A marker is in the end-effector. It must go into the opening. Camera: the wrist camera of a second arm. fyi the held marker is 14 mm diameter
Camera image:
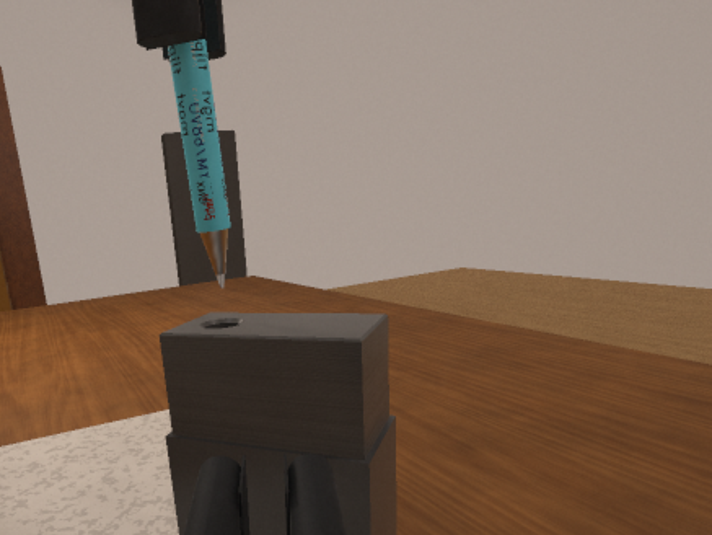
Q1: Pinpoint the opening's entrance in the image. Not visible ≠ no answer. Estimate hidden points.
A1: x=221, y=323

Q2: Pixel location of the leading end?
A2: x=222, y=287

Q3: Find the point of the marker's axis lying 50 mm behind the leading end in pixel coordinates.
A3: x=204, y=162

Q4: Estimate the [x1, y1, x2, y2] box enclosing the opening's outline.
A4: [202, 319, 241, 327]

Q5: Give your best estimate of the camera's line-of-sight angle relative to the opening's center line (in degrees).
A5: 78.3°

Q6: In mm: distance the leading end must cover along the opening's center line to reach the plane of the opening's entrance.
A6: 12.7 mm

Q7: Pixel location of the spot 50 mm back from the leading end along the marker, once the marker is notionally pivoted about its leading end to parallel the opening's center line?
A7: x=210, y=162

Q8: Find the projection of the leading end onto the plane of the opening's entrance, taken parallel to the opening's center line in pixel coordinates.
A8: x=225, y=317

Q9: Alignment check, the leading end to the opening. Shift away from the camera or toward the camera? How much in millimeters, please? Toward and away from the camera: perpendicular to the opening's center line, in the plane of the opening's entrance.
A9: Can't tell exactly from this view: somewhere between 23.0 mm toward and 9.0 mm toward. A closer look or another angle would help.

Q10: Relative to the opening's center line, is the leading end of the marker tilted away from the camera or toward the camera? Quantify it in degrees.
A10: away, 4.7°
